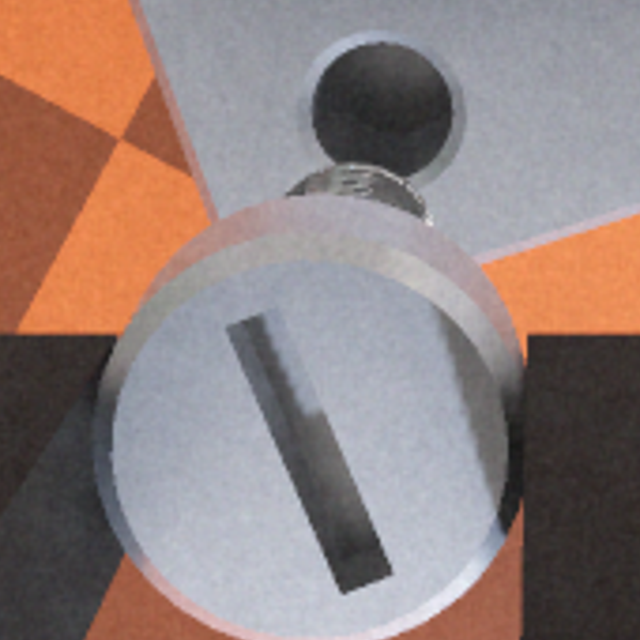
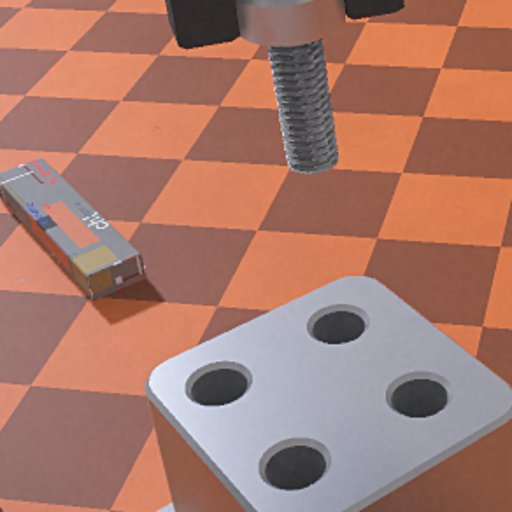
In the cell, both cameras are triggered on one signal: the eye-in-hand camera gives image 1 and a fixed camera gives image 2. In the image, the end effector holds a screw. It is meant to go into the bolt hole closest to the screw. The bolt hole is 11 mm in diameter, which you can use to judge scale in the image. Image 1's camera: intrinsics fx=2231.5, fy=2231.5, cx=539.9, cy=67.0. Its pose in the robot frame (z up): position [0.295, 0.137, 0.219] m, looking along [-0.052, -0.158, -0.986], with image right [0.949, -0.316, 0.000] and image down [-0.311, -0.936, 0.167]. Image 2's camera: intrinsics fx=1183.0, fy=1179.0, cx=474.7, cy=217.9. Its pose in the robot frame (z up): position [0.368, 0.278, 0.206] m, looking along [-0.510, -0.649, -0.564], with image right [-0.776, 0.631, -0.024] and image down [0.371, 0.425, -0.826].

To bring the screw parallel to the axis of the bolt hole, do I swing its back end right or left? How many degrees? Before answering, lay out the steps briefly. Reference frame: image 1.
Tip at [353, 241]
30 mm back along its center line: [321, 399]
If it were straight, that would be at [300, 399]
The difference has a component of 21.1 px right
At about 21.67 px/mm, that's 21.1 / 21.67 = 1.0 mm
Its back end leans asin(1.0 / 30) = 2° that way, so its tip points left
Answer: 2° left
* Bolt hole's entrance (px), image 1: [381, 114]
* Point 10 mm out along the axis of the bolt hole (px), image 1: [371, 140]
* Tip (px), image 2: [313, 162]
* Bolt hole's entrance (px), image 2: [338, 323]
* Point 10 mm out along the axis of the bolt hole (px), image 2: [334, 285]
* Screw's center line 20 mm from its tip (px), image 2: [298, 67]
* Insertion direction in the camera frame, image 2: [0.02, 0.83, 0.56]
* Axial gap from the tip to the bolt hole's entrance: 39.6 mm
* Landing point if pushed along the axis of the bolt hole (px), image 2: [332, 324]
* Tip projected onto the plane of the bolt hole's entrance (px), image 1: [396, 115]

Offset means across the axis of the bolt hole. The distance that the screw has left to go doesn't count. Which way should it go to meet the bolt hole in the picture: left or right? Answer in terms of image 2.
Right

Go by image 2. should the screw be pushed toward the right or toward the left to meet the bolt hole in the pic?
toward the right
